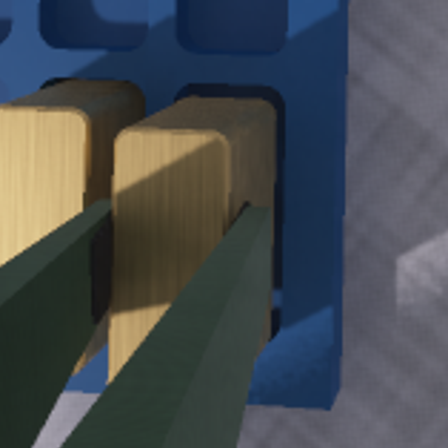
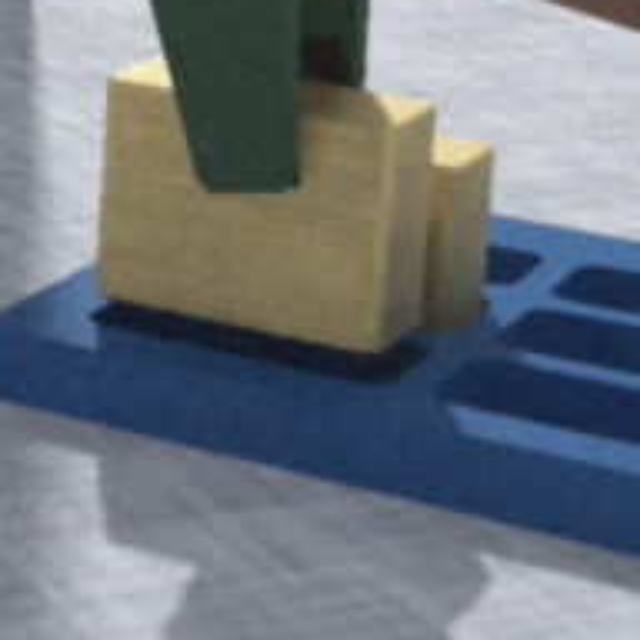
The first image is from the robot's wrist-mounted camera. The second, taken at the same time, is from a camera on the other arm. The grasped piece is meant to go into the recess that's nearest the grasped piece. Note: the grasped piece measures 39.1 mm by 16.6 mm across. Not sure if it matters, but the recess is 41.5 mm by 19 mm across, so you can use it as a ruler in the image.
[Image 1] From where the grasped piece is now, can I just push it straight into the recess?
Yes. It's lined up and straight, so guide it straight in.
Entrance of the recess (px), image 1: (226, 212)
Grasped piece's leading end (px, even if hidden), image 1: (224, 220)
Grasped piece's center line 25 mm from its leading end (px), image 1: (175, 266)
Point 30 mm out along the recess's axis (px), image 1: (167, 266)
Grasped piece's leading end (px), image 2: (255, 309)
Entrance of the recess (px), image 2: (258, 332)
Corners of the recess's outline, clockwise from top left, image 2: (78, 319), (144, 282), (439, 345), (386, 389)
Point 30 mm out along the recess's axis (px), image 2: (275, 101)
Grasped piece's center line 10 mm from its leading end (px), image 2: (260, 232)
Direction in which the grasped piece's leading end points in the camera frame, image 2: [-0.06, 0.98, 0.17]
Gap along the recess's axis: 3.1 mm
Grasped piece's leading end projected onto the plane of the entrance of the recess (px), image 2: (253, 333)
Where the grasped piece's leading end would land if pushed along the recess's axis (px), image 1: (229, 215)
